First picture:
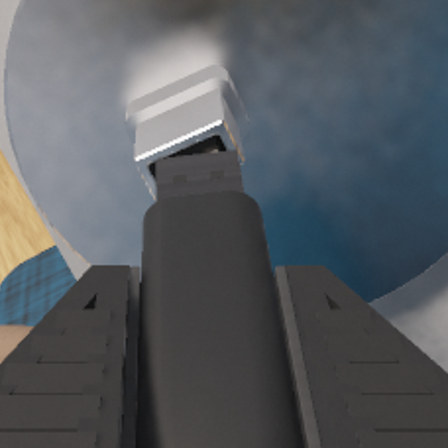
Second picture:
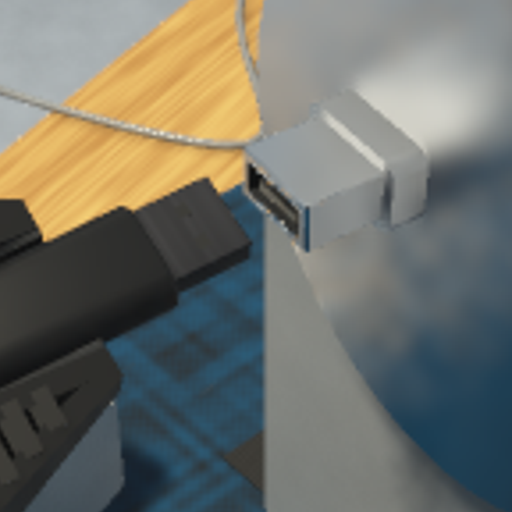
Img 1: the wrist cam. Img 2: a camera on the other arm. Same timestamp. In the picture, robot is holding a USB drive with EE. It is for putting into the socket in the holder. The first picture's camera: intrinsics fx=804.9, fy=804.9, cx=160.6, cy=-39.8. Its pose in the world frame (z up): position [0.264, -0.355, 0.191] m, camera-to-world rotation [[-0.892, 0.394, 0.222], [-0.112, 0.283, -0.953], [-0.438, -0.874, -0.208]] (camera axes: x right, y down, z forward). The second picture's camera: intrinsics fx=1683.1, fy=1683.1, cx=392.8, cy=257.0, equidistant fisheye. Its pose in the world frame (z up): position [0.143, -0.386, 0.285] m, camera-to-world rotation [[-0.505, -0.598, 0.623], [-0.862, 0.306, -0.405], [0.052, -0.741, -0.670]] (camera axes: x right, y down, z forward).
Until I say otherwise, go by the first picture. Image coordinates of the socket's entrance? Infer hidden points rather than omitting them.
(189, 162)
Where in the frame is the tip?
(198, 166)
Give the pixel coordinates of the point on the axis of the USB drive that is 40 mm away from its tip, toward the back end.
(215, 401)
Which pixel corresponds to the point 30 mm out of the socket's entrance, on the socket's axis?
(196, 278)
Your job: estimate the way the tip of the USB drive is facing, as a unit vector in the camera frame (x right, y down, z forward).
[0.00, -0.35, 0.94]
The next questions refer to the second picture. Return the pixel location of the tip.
(228, 216)
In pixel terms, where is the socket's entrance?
(273, 200)
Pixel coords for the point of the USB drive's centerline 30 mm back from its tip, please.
(30, 314)
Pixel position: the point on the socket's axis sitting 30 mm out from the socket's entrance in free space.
(84, 282)
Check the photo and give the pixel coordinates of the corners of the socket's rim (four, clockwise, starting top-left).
(248, 161), (299, 210), (298, 238), (248, 189)
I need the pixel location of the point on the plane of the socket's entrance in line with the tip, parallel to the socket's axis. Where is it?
(284, 192)
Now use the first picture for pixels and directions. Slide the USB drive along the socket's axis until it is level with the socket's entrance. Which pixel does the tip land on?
(196, 138)
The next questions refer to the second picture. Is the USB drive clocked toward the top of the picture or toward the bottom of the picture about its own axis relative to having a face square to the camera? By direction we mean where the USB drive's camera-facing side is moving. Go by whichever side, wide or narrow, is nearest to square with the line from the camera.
Up
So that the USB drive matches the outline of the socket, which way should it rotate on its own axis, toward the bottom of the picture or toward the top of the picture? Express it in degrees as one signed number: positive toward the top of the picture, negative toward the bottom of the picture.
18
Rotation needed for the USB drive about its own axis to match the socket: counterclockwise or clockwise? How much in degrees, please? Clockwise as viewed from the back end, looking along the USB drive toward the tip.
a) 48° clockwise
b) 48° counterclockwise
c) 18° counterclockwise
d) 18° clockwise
c
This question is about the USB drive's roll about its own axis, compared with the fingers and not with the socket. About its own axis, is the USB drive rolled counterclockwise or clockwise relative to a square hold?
Counterclockwise
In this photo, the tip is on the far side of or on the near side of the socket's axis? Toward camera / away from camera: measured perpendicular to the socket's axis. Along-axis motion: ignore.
Near side
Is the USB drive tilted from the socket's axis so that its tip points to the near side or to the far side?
Near side
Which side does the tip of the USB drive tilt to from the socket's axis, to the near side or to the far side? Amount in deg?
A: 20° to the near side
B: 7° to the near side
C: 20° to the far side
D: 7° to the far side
B
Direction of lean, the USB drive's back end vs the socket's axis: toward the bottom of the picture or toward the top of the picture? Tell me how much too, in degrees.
Down, 2°
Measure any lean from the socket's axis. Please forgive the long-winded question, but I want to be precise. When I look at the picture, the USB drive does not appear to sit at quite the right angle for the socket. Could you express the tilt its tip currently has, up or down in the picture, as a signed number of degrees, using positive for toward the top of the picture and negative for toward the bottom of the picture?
+2°
